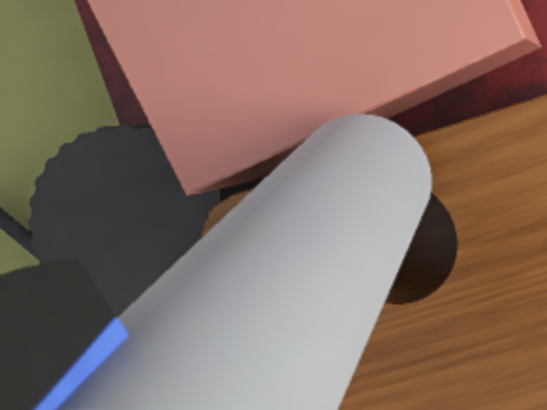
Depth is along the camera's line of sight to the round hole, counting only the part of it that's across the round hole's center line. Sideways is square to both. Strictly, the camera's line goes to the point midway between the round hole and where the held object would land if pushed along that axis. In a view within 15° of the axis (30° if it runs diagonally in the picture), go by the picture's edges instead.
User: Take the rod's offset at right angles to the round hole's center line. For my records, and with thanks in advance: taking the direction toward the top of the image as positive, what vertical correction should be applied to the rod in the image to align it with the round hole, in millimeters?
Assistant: -16 mm

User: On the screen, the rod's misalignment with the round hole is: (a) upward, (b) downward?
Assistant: (a) upward

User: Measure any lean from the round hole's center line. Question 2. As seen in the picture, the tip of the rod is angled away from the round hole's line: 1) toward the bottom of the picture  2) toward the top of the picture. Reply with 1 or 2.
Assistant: 2

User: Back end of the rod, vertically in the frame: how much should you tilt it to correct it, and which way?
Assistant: 13°, up
